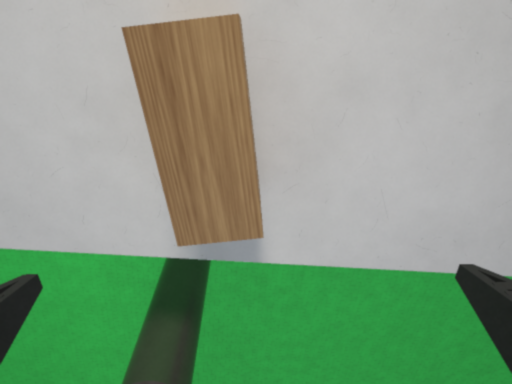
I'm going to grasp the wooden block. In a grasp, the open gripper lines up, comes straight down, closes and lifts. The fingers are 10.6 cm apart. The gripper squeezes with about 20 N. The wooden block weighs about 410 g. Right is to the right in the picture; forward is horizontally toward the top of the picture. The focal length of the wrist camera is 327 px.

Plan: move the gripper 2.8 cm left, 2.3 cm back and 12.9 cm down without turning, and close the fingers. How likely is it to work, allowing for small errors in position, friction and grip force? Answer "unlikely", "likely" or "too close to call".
too close to call

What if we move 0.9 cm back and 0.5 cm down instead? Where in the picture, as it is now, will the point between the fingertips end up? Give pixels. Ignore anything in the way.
[251, 288]

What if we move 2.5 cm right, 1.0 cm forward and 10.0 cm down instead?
[296, 130]

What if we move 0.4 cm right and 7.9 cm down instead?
[258, 163]

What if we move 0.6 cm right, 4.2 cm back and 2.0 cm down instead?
[268, 329]

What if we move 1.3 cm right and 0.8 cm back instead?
[300, 299]

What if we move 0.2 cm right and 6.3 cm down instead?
[253, 176]

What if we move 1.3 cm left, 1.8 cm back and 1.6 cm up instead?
[195, 380]
